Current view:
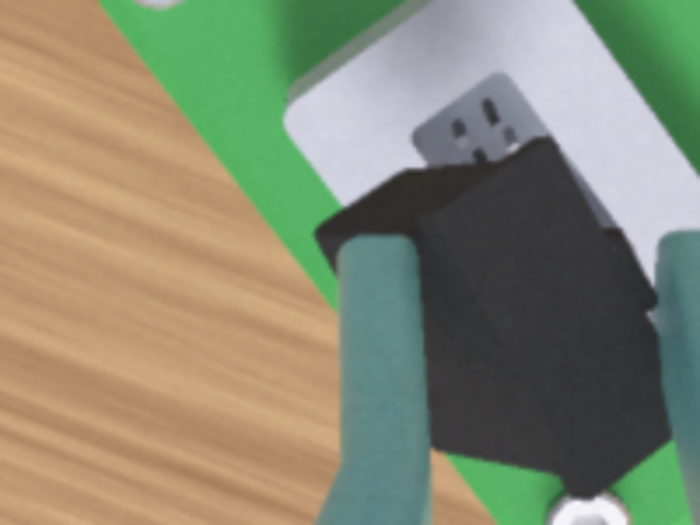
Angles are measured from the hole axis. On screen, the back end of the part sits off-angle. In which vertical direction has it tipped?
Up
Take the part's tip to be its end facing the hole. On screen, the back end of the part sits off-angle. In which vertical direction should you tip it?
Down
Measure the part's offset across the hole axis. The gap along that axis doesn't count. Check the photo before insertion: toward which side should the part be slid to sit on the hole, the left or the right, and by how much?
The right, 7 mm
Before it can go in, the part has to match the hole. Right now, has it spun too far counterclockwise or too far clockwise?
clockwise
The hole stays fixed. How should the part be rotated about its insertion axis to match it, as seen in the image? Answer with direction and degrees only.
counterclockwise 8 degrees
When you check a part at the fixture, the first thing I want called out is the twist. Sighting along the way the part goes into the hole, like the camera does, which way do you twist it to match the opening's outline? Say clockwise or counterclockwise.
counterclockwise
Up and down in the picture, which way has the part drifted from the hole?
Down
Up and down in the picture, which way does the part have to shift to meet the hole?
Up
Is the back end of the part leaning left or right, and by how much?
Right, 23°
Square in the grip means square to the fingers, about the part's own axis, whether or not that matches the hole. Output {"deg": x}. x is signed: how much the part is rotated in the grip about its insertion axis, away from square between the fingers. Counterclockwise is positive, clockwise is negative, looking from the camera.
{"deg": 30}
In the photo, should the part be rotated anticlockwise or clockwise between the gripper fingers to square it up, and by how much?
It should be rotated 30° clockwise between the fingers.
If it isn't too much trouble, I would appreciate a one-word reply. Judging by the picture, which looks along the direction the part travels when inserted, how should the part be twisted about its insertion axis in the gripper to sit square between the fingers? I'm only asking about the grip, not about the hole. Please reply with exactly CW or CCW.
CW
